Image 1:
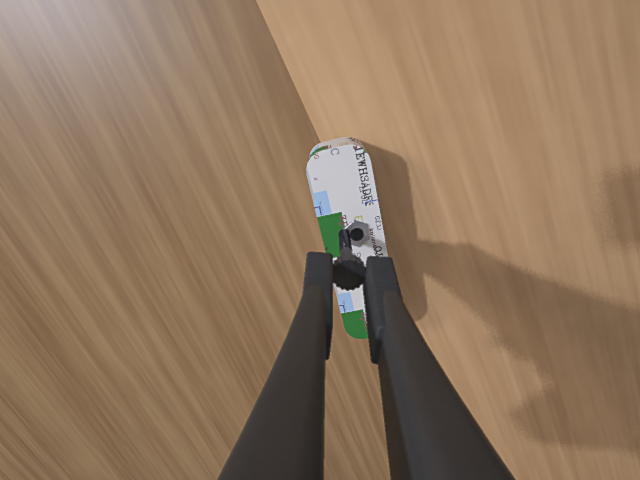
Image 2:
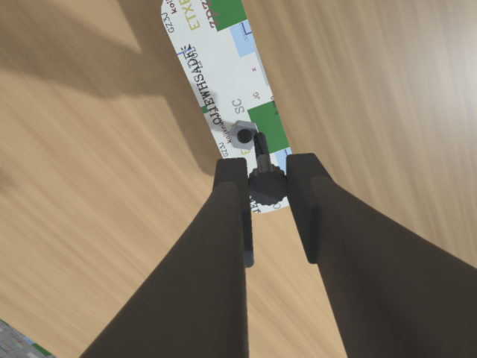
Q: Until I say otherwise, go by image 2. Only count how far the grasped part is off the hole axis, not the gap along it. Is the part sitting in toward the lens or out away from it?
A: out
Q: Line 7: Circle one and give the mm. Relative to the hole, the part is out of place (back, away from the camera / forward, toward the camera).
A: Back, away from the camera, 1 mm
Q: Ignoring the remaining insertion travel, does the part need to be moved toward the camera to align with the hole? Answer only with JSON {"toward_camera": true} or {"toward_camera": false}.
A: {"toward_camera": true}
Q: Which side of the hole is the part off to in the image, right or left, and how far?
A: Right, 6 mm
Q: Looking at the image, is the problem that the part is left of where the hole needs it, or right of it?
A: It's right of it.
